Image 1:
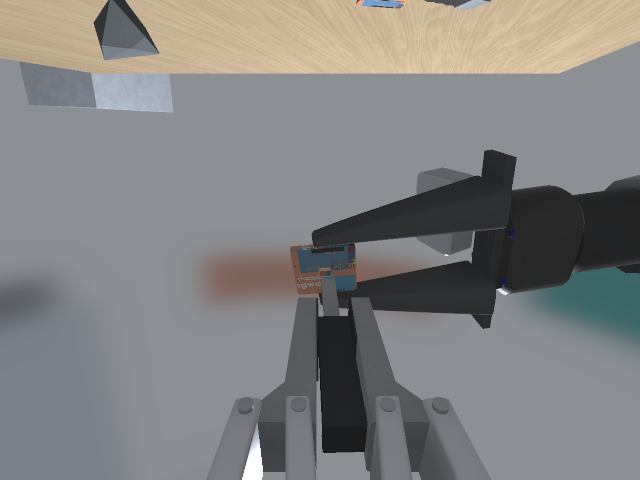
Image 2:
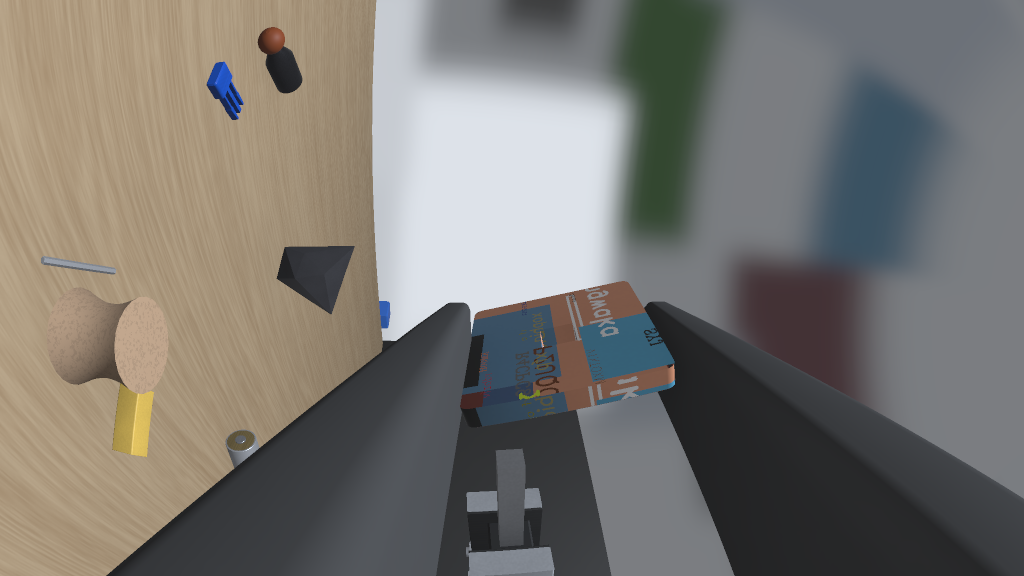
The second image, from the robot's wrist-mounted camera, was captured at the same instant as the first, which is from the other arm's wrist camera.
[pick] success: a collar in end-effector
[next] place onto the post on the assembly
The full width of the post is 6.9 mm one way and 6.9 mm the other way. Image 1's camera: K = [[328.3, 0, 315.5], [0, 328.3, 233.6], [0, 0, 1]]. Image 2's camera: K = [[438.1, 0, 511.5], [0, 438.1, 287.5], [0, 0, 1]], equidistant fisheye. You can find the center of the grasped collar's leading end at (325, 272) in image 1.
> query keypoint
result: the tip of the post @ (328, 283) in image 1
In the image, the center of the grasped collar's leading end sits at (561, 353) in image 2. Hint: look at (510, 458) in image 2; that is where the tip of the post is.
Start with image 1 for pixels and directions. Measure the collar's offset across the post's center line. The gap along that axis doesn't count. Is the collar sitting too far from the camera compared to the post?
Yes

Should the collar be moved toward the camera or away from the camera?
toward the camera

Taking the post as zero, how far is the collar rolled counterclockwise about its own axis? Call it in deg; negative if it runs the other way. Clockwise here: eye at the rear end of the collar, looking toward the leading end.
-6

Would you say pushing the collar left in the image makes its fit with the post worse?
Yes

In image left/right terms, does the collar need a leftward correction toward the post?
No

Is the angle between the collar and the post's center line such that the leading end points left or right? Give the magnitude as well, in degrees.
Left, 1°

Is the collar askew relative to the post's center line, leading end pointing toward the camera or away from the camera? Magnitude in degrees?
Away, 13°

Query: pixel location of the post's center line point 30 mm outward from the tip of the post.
(325, 256)

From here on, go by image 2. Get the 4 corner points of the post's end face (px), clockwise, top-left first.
(495, 450), (522, 448), (525, 467), (497, 469)

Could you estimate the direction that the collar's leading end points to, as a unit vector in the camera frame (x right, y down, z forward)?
[0.23, 0.89, 0.39]

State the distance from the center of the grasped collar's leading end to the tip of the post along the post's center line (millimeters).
30.3 mm

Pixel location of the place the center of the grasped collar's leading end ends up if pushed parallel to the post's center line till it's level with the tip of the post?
(554, 455)

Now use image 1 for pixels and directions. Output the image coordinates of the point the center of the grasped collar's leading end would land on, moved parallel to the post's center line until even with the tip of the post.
(327, 300)

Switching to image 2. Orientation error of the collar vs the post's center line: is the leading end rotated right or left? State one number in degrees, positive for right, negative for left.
13

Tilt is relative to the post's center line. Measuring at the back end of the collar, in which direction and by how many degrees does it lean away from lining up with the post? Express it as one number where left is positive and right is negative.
+13°

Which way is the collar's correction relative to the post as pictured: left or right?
Left

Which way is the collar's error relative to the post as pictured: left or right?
Right
